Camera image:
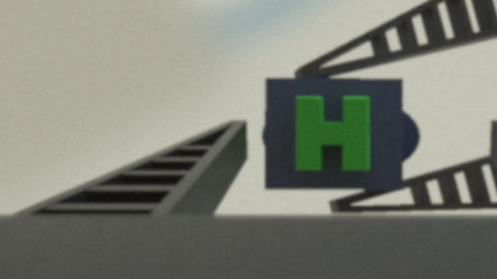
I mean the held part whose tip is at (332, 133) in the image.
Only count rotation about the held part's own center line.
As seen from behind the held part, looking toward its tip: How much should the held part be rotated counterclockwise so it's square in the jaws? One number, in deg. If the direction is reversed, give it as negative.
-15
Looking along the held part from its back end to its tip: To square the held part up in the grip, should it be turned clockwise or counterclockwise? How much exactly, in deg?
Clockwise, 15°
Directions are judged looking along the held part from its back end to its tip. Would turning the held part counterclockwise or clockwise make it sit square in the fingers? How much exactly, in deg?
Clockwise, 15°
